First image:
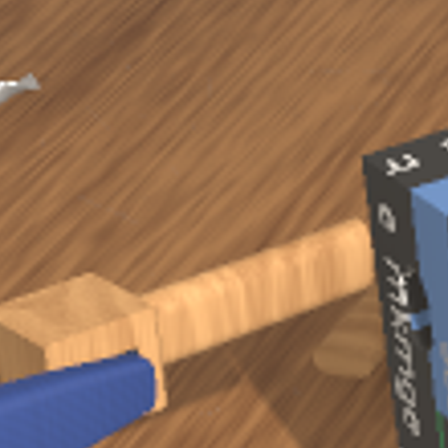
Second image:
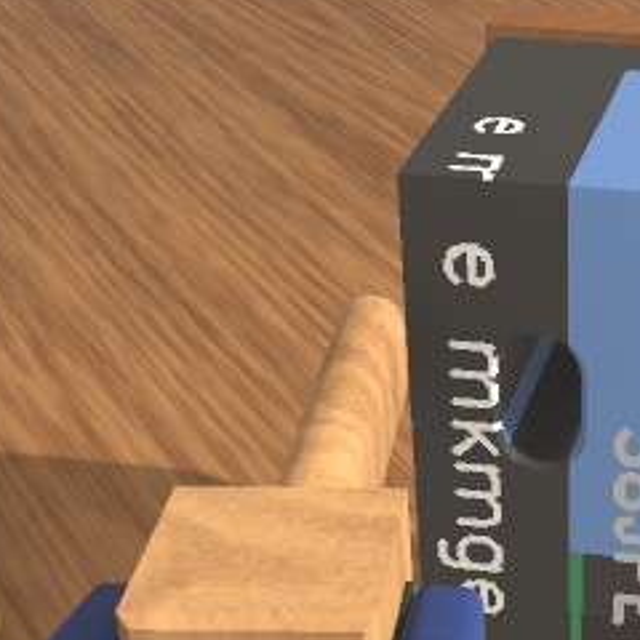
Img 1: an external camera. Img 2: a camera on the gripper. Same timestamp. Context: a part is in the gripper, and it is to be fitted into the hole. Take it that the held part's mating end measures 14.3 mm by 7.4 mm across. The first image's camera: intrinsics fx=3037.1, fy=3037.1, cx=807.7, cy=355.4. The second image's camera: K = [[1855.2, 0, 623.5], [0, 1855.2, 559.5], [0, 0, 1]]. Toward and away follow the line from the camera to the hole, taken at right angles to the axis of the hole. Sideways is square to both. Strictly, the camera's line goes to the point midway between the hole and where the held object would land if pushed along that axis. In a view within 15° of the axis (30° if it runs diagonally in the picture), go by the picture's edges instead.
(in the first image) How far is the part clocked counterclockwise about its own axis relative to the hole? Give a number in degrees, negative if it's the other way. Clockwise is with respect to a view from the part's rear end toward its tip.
1
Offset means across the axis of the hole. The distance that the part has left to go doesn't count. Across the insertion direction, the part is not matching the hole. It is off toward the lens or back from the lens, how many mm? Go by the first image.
Back from the lens, 14.0 mm.
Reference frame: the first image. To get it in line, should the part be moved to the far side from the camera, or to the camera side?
To the camera side, 14.0 mm.
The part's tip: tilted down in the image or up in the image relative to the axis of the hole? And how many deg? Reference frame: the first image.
Up, 1°
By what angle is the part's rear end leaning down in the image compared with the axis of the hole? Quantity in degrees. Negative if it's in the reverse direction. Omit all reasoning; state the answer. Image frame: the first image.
1
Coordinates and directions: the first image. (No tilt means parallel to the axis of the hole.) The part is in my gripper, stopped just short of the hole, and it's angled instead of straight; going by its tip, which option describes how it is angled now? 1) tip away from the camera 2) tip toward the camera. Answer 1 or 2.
1
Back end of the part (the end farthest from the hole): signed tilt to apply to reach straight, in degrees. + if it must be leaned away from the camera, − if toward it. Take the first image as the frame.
9°
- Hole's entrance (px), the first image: x=416, y=310
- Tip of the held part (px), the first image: x=360, y=253
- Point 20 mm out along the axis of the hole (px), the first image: x=320, y=344
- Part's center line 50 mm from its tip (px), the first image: x=136, y=336
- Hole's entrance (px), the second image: x=539, y=402
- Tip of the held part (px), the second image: x=373, y=354
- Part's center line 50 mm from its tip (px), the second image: x=303, y=577
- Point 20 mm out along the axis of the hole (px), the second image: x=500, y=492
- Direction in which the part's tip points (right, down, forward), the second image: [0.01, -0.50, 0.87]
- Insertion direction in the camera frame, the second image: [0.16, -0.54, 0.83]
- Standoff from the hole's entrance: 1.0 mm
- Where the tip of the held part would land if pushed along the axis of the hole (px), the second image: x=375, y=350
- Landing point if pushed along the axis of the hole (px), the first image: x=364, y=251
